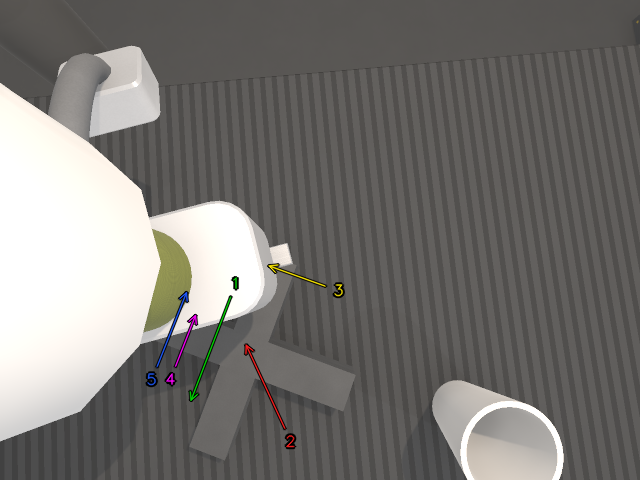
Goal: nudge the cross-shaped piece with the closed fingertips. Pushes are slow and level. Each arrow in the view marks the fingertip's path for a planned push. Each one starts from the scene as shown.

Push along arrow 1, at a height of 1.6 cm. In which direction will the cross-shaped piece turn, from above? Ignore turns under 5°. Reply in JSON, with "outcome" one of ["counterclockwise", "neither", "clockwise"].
{"outcome": "counterclockwise"}

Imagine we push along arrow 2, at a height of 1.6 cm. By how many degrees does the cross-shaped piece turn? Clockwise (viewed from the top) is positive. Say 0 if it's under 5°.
0
